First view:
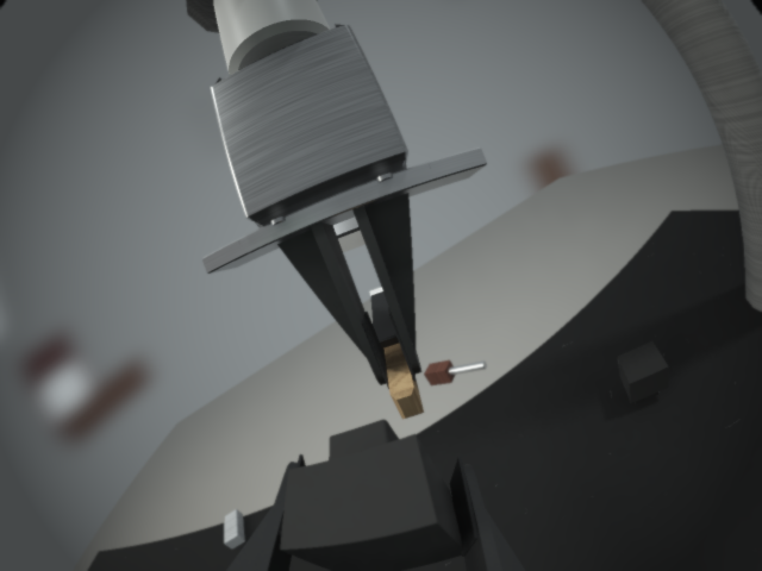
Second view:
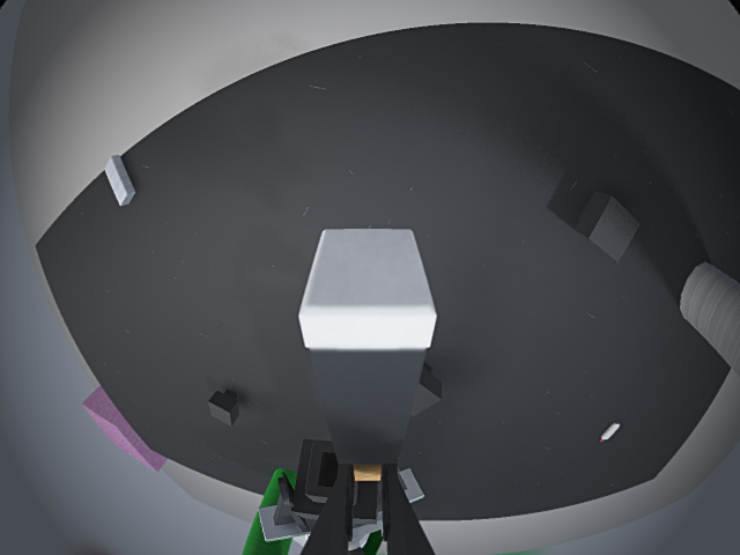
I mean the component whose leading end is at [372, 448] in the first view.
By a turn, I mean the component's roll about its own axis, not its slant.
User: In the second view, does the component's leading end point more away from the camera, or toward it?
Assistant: Toward
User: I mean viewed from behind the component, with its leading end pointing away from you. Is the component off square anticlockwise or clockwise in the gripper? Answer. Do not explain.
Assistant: Anticlockwise
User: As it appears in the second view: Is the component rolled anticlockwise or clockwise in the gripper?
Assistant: Clockwise
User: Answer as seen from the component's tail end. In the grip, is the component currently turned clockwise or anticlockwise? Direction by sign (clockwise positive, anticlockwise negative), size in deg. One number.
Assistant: -23.4
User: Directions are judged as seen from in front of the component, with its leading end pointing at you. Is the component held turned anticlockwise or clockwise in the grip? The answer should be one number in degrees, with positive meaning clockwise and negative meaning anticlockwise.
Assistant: +23.4
